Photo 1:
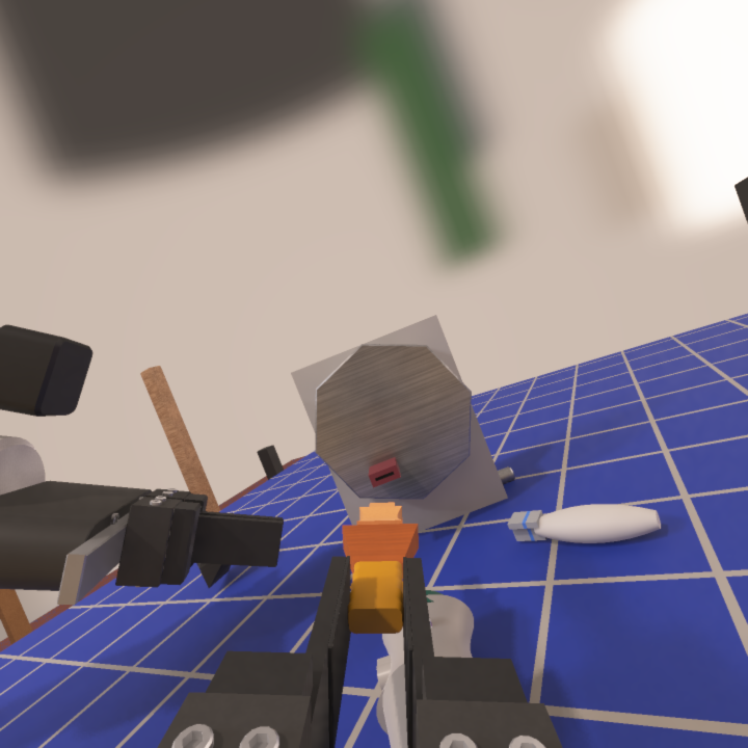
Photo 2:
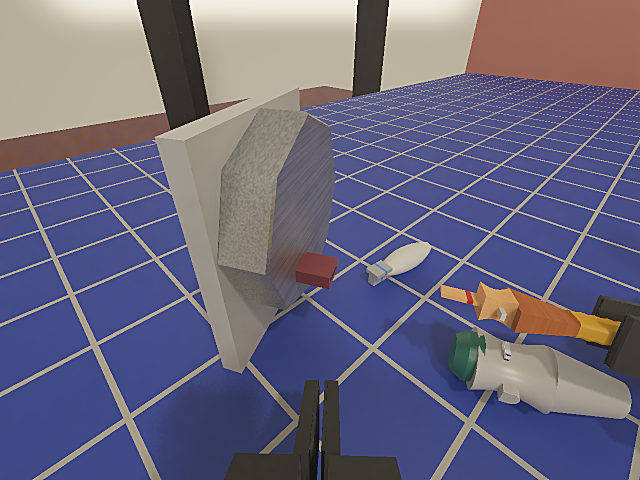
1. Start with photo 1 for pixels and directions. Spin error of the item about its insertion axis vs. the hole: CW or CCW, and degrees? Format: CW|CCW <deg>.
CW 19.1

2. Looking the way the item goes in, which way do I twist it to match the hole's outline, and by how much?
Counterclockwise, 19.1°

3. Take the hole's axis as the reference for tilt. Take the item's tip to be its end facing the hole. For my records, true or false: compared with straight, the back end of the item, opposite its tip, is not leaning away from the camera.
False

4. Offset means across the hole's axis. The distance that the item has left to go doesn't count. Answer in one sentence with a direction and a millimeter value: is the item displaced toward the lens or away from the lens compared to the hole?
It is displaced 2.8 mm toward the lens.

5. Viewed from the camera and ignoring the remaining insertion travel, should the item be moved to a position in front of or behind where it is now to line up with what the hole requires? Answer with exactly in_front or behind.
behind

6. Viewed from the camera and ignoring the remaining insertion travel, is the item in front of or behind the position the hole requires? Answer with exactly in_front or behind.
in_front

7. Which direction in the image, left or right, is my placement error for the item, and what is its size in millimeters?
Left, 1.1 mm
